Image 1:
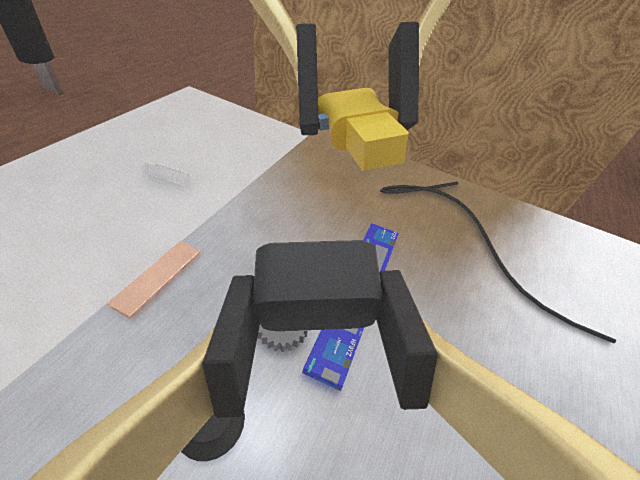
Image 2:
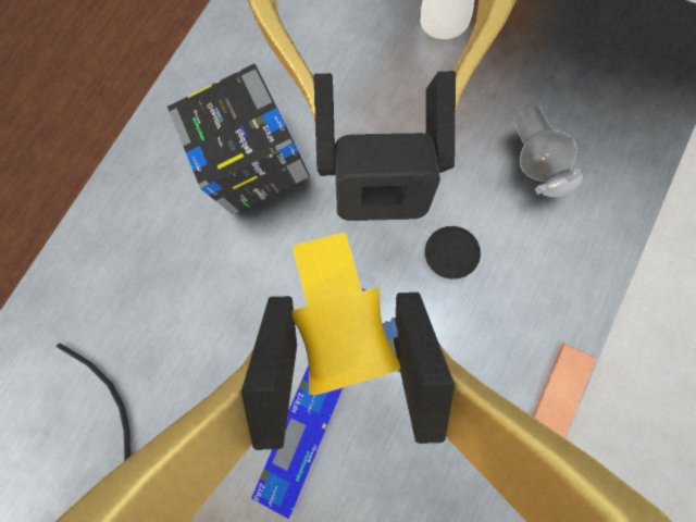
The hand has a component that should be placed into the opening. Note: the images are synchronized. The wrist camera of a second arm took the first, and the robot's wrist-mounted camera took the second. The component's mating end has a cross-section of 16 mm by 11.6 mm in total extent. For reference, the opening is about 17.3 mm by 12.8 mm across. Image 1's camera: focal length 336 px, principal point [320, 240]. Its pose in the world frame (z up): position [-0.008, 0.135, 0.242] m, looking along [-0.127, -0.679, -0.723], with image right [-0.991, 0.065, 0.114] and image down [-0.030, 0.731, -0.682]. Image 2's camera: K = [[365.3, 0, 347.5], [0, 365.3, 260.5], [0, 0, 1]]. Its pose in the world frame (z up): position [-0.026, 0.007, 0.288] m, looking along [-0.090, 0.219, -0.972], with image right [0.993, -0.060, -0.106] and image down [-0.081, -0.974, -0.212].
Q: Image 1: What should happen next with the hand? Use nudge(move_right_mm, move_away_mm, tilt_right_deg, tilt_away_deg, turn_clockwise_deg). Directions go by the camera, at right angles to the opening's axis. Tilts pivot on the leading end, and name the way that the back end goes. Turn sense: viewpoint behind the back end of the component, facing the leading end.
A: nudge(-26.4, 15.3, 16, -15, 0)
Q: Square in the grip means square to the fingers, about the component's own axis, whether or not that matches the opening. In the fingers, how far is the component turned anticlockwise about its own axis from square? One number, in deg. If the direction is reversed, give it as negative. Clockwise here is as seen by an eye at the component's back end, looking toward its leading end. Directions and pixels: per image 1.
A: -2
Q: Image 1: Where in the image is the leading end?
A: [385, 152]
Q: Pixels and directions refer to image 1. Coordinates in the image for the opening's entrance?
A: [319, 258]
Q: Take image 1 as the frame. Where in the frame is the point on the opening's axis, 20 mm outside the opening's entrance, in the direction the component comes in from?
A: [317, 211]
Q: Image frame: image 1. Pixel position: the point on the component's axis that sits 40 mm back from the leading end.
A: [347, 108]
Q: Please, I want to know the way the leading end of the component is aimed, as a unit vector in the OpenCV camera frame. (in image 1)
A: [0.27, 0.66, -0.71]
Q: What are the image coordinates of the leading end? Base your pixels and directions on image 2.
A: [319, 242]
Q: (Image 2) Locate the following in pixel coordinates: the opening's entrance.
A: [383, 196]
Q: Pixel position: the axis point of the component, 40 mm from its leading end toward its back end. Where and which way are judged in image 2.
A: [354, 373]
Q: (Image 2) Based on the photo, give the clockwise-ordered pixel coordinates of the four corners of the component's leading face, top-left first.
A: [293, 245], [344, 232], [342, 240], [296, 252]
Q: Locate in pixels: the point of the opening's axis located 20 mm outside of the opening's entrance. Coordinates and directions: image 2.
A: [387, 241]
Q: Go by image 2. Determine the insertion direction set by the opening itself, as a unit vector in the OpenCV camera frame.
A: [-0.04, -0.90, 0.43]
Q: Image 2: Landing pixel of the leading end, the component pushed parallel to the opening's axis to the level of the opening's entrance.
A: [319, 165]
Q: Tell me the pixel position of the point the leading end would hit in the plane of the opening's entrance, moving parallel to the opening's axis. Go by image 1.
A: [399, 226]
